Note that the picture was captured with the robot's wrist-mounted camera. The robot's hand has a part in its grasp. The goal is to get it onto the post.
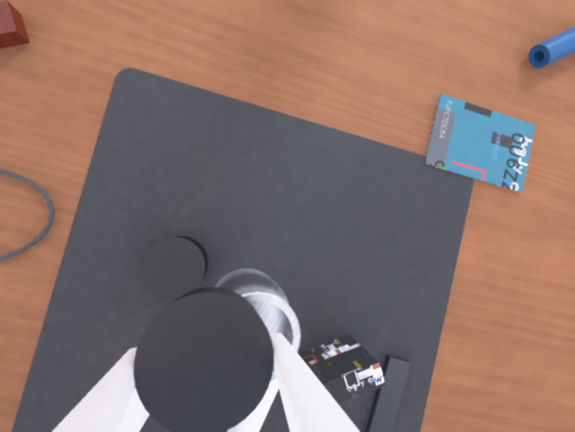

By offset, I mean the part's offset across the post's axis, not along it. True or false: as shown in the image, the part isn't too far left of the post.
False
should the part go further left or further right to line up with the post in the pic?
further right
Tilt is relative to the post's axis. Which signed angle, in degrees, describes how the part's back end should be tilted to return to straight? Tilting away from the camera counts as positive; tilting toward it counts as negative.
+4°
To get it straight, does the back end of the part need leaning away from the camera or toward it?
Away from the camera
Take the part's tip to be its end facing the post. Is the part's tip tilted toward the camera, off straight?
No.
